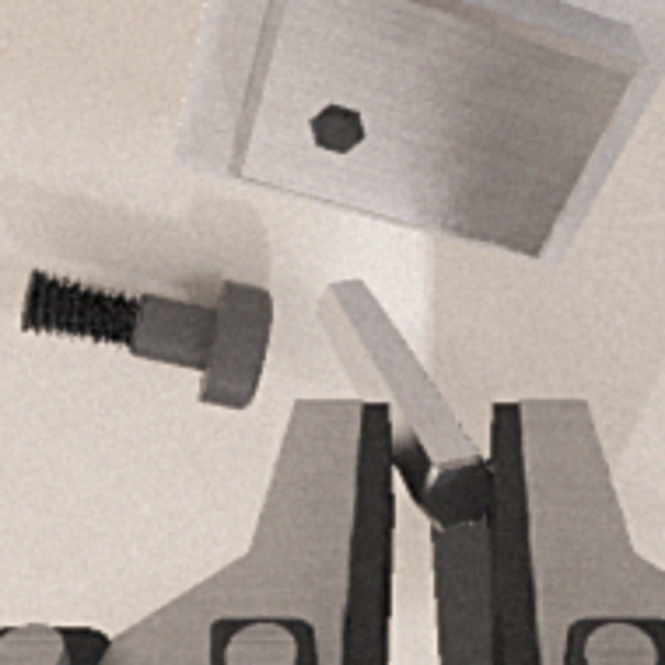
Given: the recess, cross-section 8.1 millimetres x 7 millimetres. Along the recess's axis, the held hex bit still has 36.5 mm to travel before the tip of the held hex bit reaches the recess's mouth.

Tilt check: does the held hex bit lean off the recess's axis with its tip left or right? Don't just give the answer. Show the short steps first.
Tip at (346, 305)
30 mm back along its center line: (421, 432)
If it were straight, that would be at (345, 512)
The difference has a component of 72.9 px right
At about 10.84 px/mm, that's 72.9 / 10.84 = 6.7 mm
Its back end leans asin(6.7 / 30) = 13° that way, so its tip points left
=> left
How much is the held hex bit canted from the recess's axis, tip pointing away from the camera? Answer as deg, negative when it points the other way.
18
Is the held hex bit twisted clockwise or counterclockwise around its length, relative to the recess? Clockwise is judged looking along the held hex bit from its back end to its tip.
counterclockwise
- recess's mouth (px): (337, 129)
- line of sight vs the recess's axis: 31°
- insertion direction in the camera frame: [-0.06, -0.74, 0.67]
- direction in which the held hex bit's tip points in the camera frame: [-0.30, -0.49, 0.82]
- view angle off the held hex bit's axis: 26°
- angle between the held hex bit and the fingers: 23°
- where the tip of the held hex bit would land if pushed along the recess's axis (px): (346, 132)
